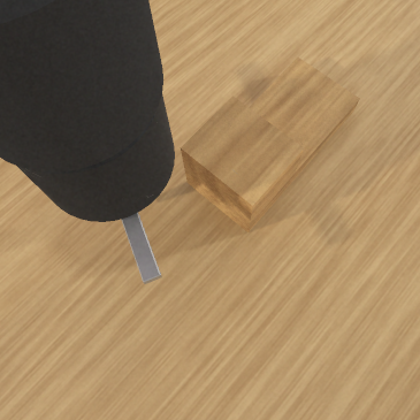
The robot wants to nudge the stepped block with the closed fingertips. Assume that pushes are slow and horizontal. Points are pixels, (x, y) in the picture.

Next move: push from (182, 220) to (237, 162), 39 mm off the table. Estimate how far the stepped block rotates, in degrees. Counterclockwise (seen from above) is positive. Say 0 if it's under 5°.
0
